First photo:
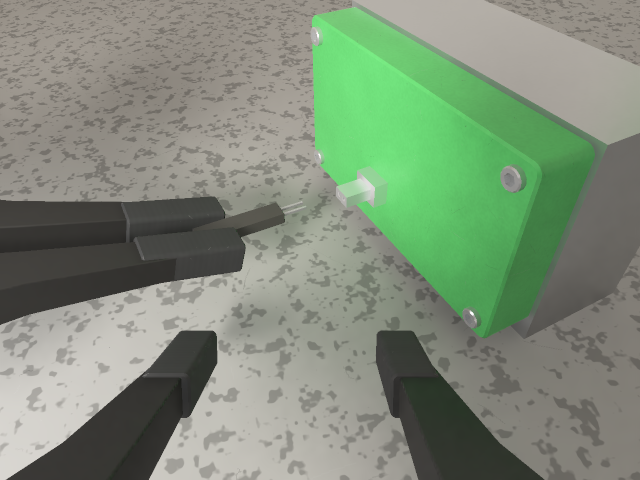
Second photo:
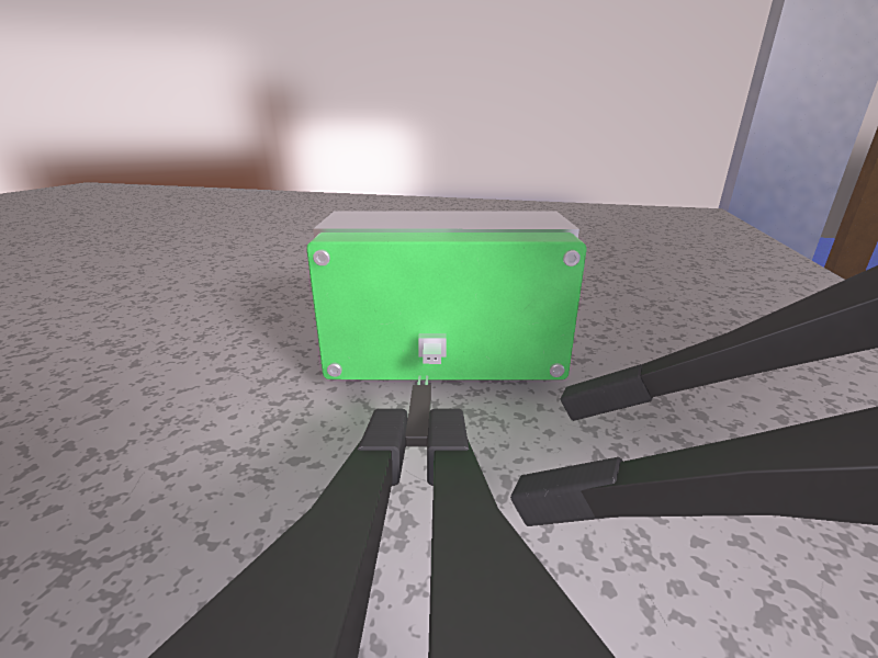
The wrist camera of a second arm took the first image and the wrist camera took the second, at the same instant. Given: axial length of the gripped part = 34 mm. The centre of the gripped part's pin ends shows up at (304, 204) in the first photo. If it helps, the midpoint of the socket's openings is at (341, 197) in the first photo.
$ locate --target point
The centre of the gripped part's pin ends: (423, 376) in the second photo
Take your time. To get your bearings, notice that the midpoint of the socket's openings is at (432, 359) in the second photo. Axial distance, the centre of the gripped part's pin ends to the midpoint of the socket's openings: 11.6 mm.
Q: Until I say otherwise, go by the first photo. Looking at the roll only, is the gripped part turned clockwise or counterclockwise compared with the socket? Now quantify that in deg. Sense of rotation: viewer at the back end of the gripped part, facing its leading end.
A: Can't tell exactly from this view: probably between 13 degrees clockwise and 17 degrees counterclockwise. A closer look or another angle would help.
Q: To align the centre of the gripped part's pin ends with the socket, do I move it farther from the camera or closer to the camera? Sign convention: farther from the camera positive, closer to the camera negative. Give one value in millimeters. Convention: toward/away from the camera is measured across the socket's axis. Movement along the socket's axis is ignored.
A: -2.4
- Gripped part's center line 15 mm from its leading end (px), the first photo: (258, 219)
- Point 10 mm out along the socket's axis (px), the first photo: (312, 206)
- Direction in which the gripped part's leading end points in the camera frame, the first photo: [0.89, -0.31, 0.32]
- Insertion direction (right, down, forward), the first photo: [0.89, -0.33, 0.33]
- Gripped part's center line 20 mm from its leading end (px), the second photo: (419, 411)
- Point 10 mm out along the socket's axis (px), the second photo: (431, 373)
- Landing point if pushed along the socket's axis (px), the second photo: (424, 360)
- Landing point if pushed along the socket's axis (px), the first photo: (337, 193)
